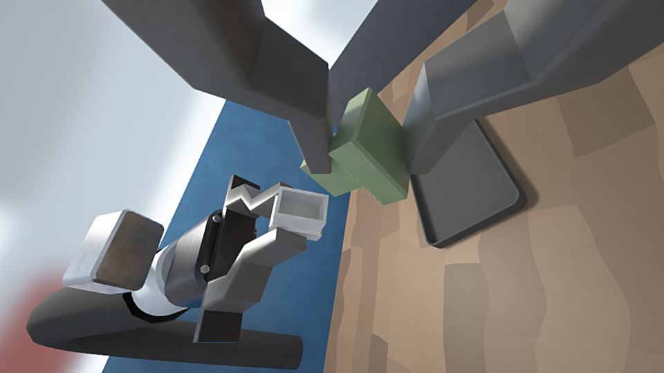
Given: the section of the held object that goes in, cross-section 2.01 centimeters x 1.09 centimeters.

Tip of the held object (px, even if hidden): (320, 173)
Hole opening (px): (302, 204)
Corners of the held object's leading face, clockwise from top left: (308, 152), (337, 178), (332, 194), (300, 168)
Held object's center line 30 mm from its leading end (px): (378, 146)
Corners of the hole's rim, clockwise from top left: (282, 189), (325, 197), (322, 220), (278, 212)
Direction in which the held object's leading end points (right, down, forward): [-0.69, 0.28, 0.67]
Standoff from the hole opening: 20.7 mm
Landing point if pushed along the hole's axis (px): (311, 193)
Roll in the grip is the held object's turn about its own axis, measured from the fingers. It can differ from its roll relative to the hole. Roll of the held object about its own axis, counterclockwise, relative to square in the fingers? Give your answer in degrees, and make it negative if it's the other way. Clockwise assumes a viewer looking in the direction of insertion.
-19
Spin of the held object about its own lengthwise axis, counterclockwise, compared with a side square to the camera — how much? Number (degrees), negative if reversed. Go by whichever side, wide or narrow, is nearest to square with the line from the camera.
32
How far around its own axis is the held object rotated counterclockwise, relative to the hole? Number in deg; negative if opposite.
-14
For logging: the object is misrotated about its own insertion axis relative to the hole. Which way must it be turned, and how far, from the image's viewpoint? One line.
counterclockwise 14 degrees
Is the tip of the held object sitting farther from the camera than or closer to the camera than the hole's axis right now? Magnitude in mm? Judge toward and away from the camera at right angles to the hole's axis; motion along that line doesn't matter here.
Farther, 7.5 mm
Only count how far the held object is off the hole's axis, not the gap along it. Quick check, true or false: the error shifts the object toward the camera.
False
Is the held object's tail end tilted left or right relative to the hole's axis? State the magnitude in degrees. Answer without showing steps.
Right, 28°
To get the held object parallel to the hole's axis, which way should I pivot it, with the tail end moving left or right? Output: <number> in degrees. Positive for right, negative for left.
-28
